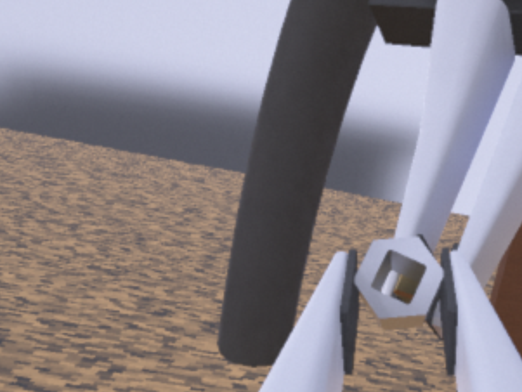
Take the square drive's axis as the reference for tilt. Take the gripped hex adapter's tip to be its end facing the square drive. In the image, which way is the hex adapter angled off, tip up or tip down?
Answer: Tip up
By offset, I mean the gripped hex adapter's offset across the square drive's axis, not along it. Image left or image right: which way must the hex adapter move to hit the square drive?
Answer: Image right
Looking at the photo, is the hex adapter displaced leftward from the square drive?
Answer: Yes
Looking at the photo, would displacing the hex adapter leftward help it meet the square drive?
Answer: No
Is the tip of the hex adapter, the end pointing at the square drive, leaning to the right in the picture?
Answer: No
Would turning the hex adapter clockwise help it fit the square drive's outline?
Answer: No.
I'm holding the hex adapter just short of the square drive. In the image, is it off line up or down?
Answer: down
